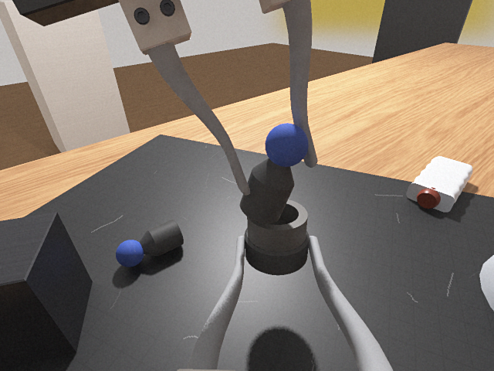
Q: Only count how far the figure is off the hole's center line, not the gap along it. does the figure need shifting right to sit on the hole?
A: yes
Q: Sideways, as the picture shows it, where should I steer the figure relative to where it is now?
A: Further right
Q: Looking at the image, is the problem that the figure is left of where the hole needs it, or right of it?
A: It's left of it.
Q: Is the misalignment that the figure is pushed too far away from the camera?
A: No
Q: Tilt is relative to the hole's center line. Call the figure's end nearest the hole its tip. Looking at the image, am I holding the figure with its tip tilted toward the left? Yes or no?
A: Yes
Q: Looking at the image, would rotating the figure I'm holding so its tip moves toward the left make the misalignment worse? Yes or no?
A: Yes
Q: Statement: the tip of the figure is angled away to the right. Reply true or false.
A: false
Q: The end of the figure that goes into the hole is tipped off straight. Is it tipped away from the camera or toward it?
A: away
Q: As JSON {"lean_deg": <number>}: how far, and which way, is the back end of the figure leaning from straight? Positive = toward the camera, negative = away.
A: {"lean_deg": 3}
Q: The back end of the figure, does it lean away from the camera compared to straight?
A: No
